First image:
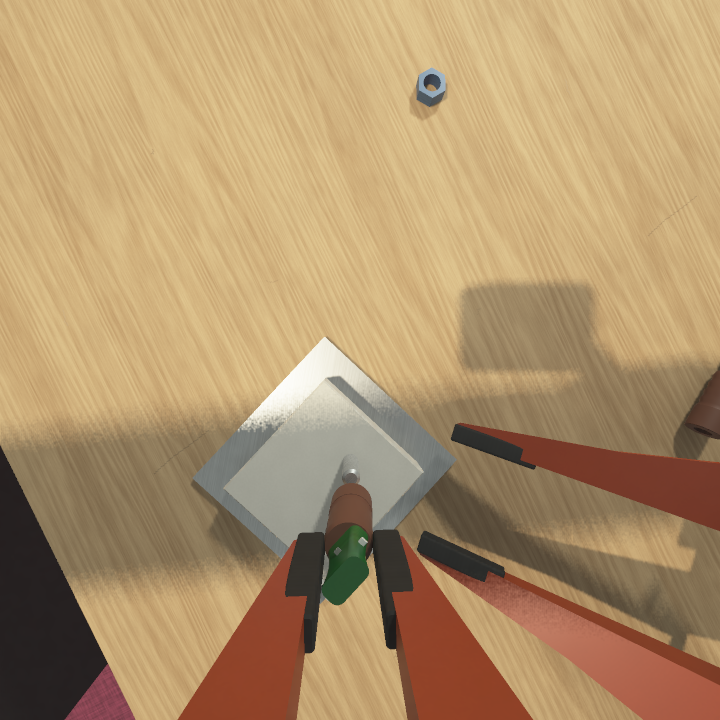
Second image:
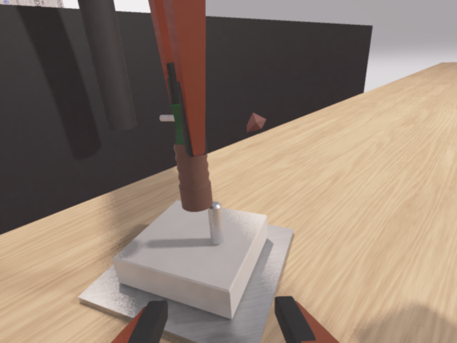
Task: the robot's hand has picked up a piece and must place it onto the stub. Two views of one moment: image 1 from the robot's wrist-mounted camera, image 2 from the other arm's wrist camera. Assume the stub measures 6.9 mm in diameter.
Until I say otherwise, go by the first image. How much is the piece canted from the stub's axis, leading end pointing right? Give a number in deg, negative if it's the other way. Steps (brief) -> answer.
Leading end at (351, 503)
30 mm back along its center line: (348, 544)
If it were straight, that would be at (353, 544)
The difference has a component of 5.0 px left
At about 3.49 px/mm, that's 5.0 / 3.49 = 1.4 mm
Its tail end leans asin(1.4 / 30) = 3° that way, so its leading end points right
So: 3
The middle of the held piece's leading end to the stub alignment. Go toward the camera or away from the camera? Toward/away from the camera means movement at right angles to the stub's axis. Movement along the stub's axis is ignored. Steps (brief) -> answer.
The first image: leading end at (351, 503), stub at (351, 478)
The second image: leading end at (197, 204), stub at (214, 203)
Let g be the gap along the axis, d the offset away from the first image's camera, and s the offset to the right in the first image
s ≈ -0.2 mm
In the first image it looks 8.4 mm out along the axis: 0.32 g + 0.95 d = 8.4
In the second image it looks 0.3 mm out along the axis: 0.86 g - 0.15 d - 0.48 s = 0.3
Solving: g = 1.7 mm, d = 8.3 mm
So: Toward
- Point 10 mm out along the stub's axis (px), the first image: (351, 488)
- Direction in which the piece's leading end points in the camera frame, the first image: [0.01, 0.01, 1.00]
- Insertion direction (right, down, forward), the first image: [-0.04, 0.01, 1.00]
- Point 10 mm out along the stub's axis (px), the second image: (212, 185)
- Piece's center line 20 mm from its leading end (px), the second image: (192, 165)
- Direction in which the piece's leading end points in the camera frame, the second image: [0.07, 0.93, 0.35]
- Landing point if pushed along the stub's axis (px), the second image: (197, 207)
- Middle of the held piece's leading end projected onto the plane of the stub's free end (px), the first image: (351, 501)
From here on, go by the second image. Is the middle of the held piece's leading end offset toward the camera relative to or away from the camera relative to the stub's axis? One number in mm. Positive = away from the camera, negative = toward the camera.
-2.1
